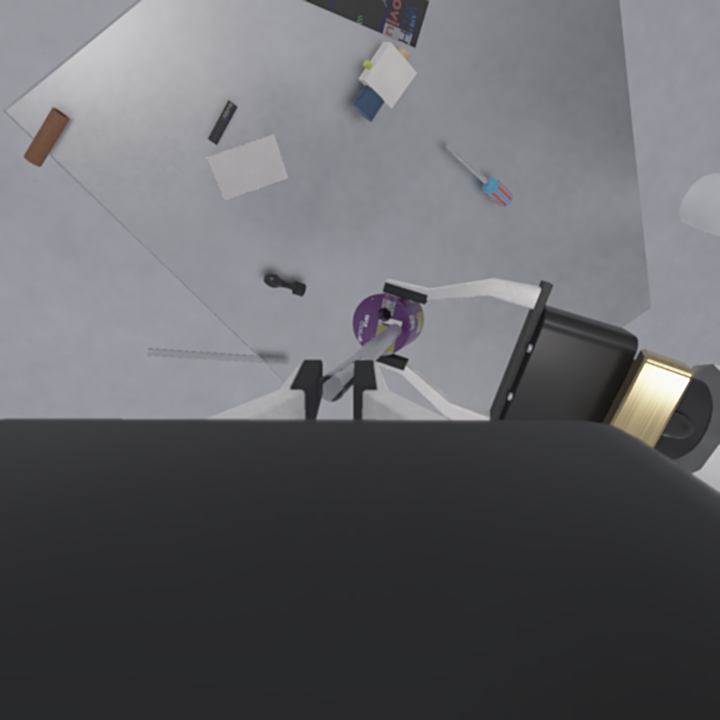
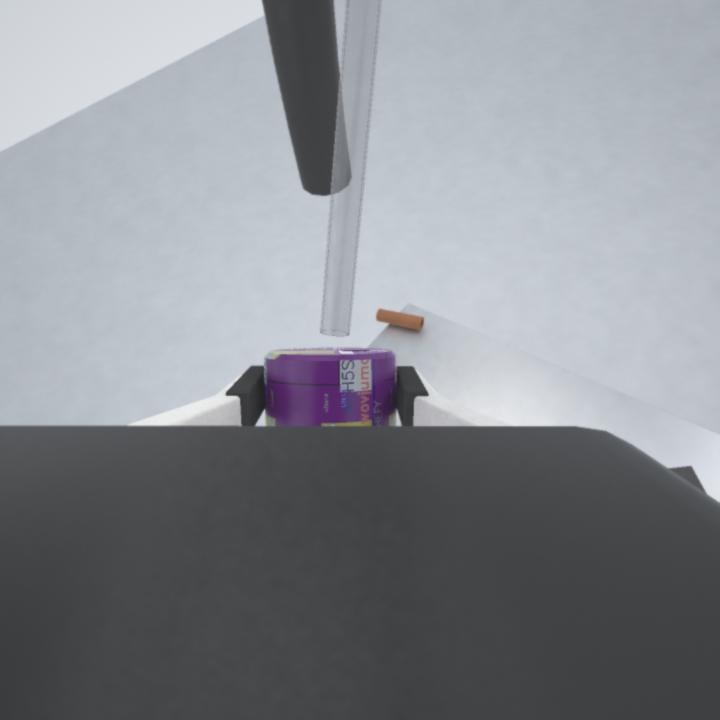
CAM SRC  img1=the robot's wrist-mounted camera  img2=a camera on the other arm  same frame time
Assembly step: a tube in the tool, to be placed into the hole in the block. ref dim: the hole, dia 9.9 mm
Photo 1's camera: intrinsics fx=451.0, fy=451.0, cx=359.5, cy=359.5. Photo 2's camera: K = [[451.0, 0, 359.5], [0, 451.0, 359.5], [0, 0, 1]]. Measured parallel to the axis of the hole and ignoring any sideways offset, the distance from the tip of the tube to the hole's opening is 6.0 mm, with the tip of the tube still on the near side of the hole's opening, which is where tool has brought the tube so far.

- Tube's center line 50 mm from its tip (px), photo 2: (350, 151)
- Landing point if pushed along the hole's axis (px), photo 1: (397, 328)
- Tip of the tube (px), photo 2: (334, 333)
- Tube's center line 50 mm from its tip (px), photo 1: (384, 340)
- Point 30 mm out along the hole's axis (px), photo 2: (354, 257)
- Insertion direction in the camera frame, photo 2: [0.01, 1.00, 0.08]

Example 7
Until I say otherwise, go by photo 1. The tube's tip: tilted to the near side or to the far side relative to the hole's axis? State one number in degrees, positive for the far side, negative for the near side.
11.6

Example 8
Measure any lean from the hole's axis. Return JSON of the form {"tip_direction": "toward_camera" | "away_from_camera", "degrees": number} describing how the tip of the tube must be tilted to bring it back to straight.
{"tip_direction": "toward_camera", "degrees": 11.6}
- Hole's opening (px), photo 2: (355, 350)
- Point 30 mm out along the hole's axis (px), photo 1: (368, 320)
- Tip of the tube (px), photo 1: (394, 330)

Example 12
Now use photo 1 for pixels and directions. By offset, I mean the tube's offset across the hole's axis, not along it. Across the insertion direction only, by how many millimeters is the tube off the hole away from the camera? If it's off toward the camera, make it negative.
-5 mm
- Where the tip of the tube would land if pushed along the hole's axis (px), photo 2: (335, 353)
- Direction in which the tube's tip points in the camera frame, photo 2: [-0.10, 0.96, 0.25]
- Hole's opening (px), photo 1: (384, 314)

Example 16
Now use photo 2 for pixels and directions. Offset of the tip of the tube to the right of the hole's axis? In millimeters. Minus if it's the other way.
-6
